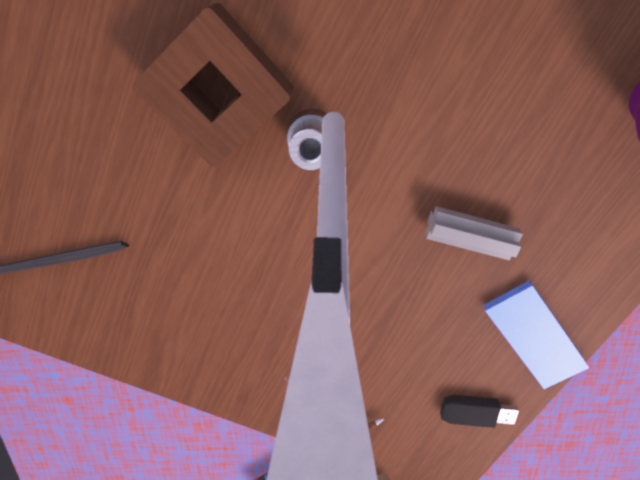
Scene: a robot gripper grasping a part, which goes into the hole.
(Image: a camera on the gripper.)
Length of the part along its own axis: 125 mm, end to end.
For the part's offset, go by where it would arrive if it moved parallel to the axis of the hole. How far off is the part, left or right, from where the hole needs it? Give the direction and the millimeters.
8.8 mm right
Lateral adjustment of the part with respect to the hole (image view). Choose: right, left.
Left
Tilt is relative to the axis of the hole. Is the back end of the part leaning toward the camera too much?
No
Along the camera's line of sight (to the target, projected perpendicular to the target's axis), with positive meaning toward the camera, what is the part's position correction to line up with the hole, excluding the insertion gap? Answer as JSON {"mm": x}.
{"mm": -15.3}
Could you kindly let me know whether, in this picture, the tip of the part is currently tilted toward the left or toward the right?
The tip is tilted toward the left.
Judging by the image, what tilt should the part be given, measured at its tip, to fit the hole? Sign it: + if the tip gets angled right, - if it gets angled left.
2°
